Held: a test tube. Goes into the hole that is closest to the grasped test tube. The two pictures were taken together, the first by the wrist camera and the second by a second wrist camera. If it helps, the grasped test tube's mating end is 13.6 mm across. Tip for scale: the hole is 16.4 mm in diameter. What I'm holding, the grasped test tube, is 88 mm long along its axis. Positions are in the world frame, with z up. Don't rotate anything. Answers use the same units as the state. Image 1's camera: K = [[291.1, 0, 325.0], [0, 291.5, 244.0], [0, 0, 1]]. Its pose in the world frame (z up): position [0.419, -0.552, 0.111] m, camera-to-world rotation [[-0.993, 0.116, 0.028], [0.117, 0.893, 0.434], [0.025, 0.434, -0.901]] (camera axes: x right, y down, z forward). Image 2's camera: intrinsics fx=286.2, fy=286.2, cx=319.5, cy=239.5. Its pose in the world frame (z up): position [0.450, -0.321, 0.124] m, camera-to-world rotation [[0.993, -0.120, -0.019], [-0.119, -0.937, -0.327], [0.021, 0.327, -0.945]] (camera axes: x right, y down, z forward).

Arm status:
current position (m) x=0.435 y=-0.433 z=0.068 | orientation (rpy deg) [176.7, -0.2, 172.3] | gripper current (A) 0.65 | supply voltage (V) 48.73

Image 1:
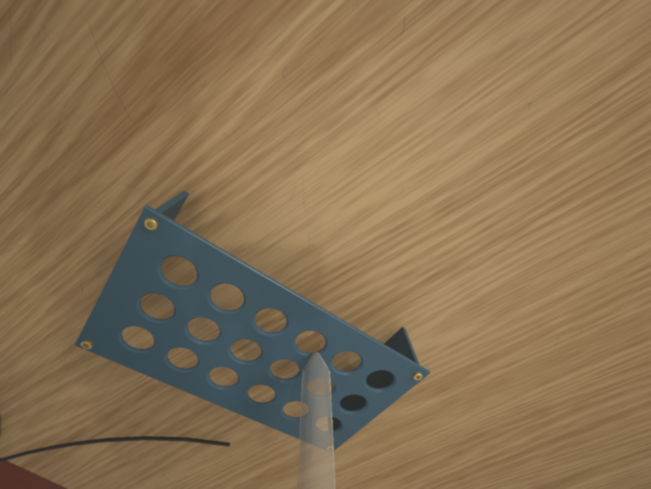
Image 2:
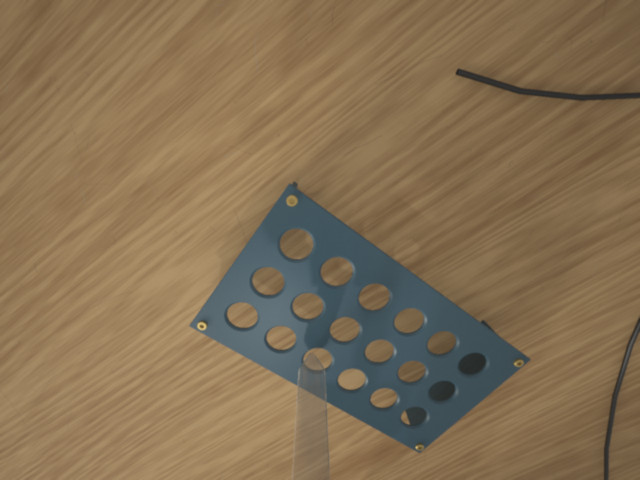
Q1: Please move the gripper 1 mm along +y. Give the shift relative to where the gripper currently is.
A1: x=0.000 y=0.001 z=0.000
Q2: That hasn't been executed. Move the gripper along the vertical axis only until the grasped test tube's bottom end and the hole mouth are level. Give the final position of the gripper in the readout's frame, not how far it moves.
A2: x=0.435 y=-0.433 z=0.066
